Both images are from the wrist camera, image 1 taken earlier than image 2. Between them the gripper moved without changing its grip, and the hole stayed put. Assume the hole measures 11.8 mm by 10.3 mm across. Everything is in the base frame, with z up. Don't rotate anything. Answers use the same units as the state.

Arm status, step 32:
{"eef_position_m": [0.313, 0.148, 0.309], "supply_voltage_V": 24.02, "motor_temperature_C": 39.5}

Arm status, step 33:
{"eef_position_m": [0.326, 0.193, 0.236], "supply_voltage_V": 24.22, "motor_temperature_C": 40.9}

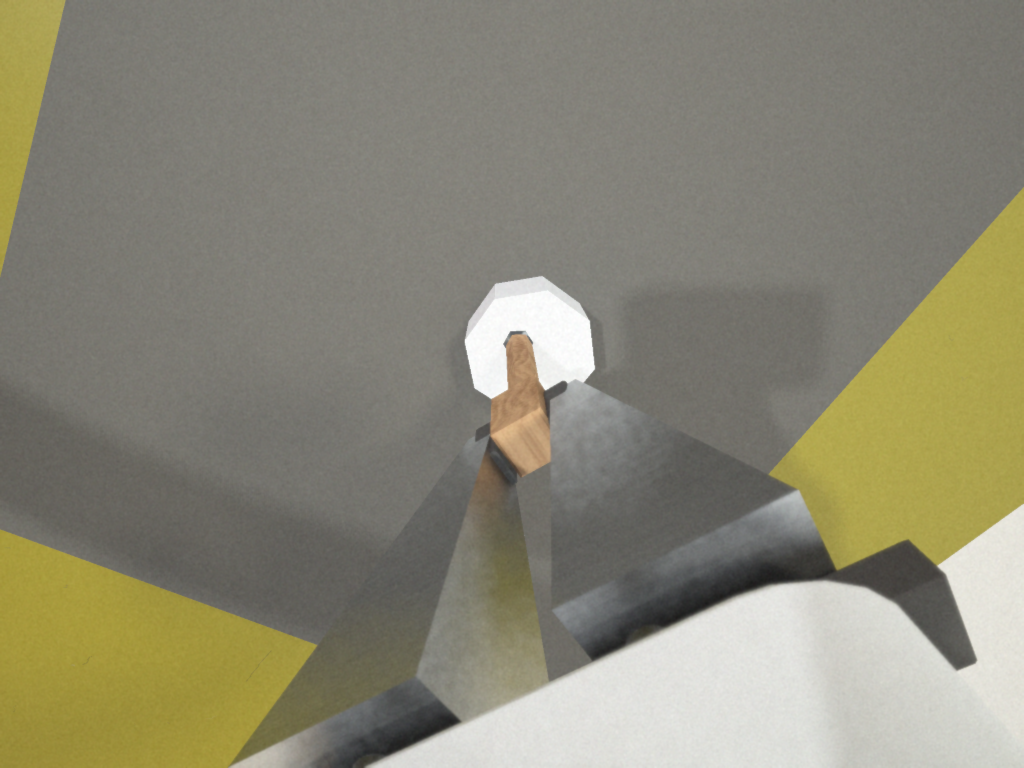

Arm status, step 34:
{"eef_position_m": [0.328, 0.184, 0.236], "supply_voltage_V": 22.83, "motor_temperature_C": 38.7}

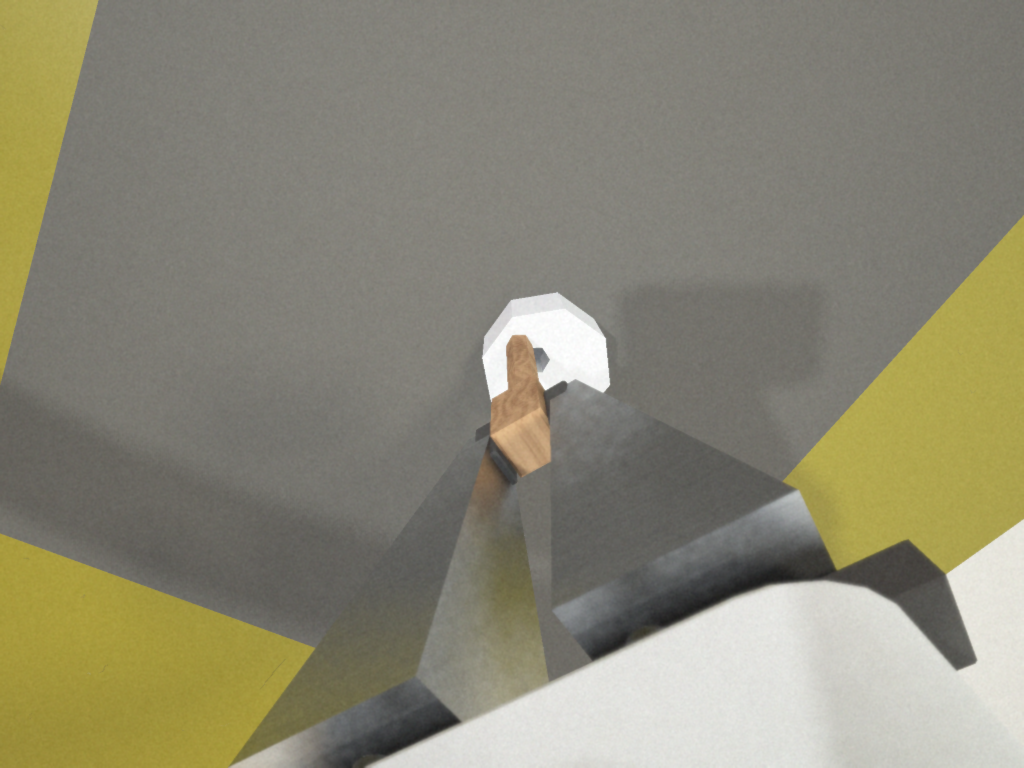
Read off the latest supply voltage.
22.83 V
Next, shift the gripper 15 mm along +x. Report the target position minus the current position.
[0.015, 0.000, 0.000]
